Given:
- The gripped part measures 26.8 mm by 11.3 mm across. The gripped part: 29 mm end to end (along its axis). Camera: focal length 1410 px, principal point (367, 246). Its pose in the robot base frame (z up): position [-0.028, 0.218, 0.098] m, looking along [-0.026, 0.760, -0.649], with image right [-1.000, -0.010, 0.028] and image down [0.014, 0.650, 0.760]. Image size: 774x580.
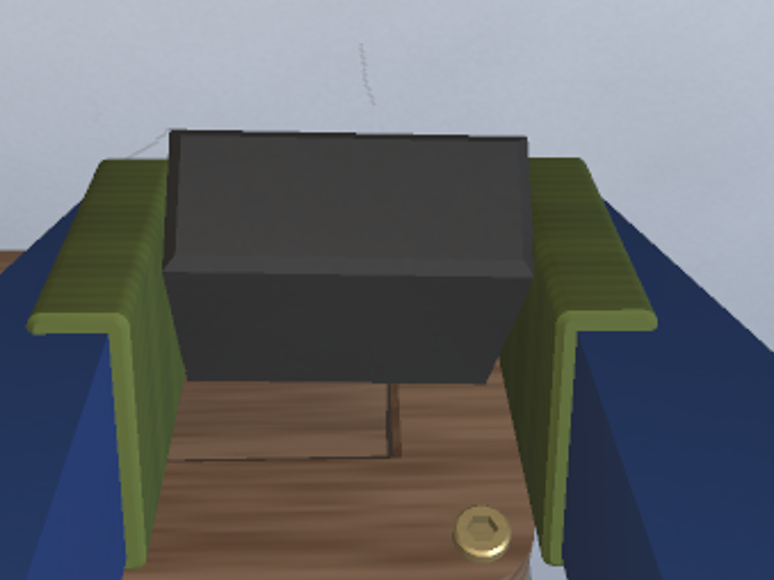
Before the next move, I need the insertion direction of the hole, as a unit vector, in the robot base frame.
[0.00, 1.00, 0.00]
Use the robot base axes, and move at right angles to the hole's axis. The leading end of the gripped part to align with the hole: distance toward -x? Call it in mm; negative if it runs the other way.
-8.6
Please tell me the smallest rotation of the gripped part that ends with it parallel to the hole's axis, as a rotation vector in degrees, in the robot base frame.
[19, 0, 2]
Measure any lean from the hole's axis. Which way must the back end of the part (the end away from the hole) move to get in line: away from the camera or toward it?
Away from the camera
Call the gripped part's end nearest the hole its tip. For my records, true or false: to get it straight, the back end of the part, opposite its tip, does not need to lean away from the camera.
False
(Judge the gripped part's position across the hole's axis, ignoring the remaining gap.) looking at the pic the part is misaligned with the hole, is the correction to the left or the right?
to the left
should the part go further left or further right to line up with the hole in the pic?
further left
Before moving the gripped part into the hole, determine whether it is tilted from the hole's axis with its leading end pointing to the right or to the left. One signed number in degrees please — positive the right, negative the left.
-1
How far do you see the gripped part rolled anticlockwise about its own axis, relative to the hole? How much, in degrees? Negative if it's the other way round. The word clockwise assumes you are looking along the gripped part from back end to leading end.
-1
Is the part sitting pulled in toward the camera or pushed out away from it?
Pulled in toward the camera, 5.3 mm.
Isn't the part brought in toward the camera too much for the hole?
Yes
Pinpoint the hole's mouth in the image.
(254, 400)
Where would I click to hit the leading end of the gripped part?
(337, 326)
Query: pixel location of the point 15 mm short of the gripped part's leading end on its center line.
(343, 266)
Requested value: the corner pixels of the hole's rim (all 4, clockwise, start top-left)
(123, 352), (388, 348), (393, 451), (112, 456)
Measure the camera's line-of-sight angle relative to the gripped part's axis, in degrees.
19
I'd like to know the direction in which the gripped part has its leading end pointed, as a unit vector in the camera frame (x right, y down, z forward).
[-0.05, 0.37, 0.93]
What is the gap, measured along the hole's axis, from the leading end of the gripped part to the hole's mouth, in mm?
19.0
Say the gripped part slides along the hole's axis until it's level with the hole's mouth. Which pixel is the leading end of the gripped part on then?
(338, 439)
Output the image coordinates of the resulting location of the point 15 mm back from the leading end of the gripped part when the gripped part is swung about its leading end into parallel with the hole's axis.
(335, 216)
